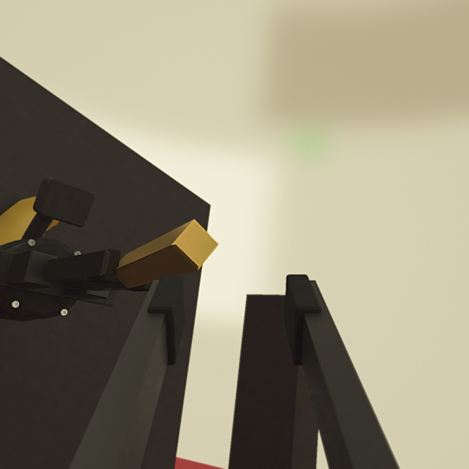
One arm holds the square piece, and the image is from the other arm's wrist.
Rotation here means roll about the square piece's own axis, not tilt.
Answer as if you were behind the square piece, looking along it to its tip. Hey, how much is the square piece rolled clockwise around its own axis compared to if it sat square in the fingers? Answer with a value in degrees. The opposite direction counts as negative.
-31

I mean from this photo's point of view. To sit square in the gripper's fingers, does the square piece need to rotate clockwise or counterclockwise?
Counterclockwise

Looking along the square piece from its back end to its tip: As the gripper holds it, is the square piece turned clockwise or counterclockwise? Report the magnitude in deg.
31° counterclockwise
